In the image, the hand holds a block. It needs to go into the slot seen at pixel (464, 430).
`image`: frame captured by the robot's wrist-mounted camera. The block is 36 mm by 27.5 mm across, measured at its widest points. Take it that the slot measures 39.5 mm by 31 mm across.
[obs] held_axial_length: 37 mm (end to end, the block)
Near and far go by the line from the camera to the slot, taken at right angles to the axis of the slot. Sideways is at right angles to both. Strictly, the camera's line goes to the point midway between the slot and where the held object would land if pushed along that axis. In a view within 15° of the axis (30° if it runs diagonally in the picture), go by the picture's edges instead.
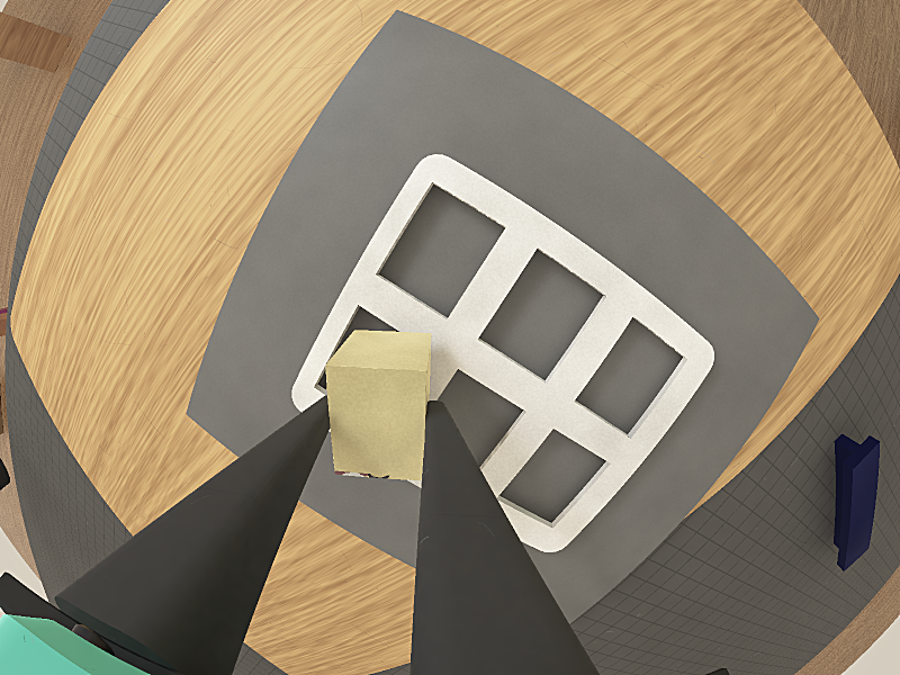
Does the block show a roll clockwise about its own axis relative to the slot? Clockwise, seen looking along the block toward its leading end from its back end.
No
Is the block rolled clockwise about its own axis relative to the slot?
No
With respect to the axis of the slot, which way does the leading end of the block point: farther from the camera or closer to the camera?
Closer
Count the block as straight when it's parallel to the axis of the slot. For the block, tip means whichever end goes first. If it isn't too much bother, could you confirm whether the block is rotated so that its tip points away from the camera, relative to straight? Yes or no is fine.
No
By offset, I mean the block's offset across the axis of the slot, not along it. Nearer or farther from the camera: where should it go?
farther
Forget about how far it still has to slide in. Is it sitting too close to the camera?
Yes
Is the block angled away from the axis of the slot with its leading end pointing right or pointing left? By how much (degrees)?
7.2° left
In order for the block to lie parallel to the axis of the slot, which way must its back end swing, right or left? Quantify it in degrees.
7.2° left
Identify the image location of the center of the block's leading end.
x=392, y=378
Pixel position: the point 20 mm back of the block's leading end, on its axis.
x=384, y=402
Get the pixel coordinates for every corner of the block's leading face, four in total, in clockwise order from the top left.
x=354, y=329, x=431, y=333, x=428, y=423, x=358, y=419
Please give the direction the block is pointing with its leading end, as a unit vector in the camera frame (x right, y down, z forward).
[-0.01, -0.28, 0.96]
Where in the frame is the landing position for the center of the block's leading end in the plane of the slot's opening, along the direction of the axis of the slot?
x=395, y=374
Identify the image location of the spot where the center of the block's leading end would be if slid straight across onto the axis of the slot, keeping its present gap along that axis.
x=463, y=435
